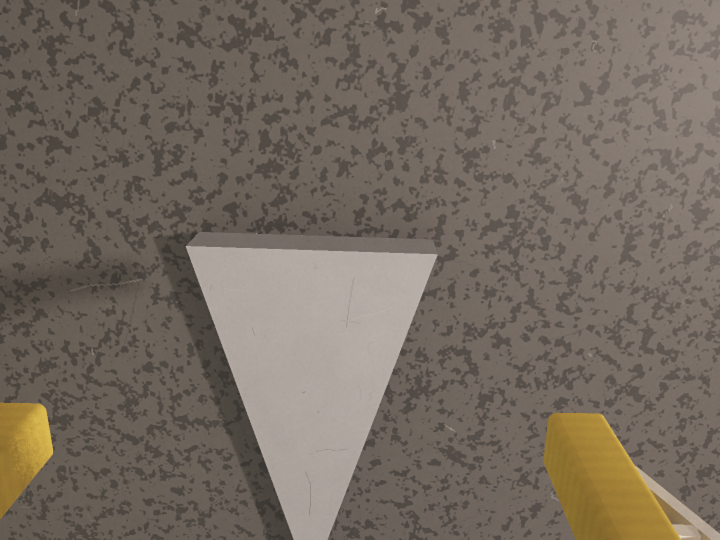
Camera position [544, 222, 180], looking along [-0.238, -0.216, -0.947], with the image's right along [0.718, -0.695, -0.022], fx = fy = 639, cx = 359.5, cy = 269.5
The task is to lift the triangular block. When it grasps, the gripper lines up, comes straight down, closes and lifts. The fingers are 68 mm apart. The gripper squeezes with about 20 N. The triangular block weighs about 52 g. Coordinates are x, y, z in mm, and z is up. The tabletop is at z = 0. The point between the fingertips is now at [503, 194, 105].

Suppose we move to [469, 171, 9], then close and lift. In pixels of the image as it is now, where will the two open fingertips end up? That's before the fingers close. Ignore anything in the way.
[197, 366] and [424, 370]

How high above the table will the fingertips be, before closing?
9 mm

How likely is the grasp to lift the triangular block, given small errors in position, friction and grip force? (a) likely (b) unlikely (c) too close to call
a
